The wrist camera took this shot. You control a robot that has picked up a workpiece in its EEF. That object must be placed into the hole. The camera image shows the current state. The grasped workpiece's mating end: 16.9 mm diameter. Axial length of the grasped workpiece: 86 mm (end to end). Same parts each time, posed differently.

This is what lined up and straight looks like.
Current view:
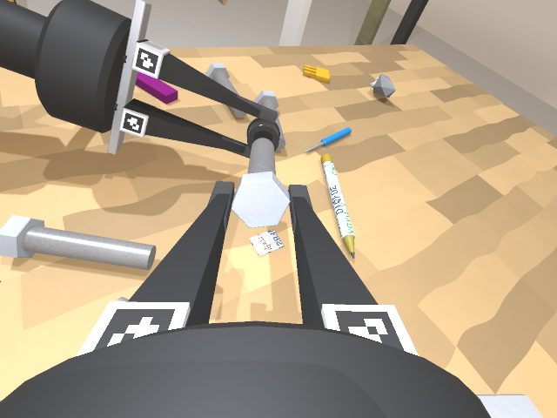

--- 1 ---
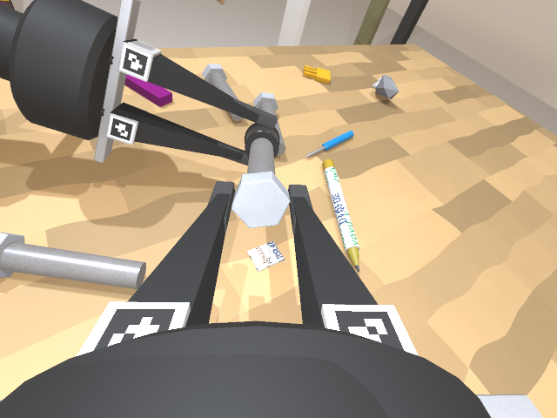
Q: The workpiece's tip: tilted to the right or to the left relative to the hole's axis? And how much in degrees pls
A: 0°
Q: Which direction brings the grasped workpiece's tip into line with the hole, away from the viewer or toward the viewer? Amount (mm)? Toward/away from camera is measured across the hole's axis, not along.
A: away, 0.2 mm

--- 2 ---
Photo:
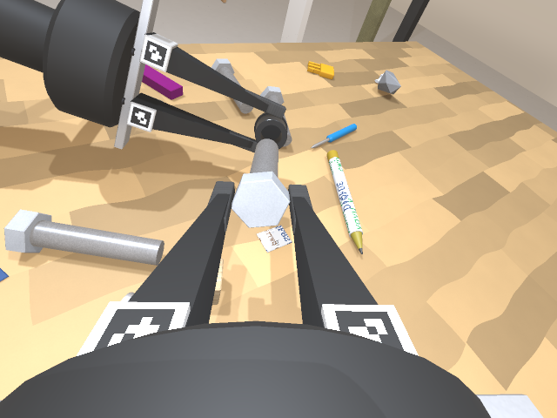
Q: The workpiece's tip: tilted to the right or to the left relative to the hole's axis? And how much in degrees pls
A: right, 2°
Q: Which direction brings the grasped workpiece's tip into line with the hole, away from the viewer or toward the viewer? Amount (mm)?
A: toward, 4.9 mm
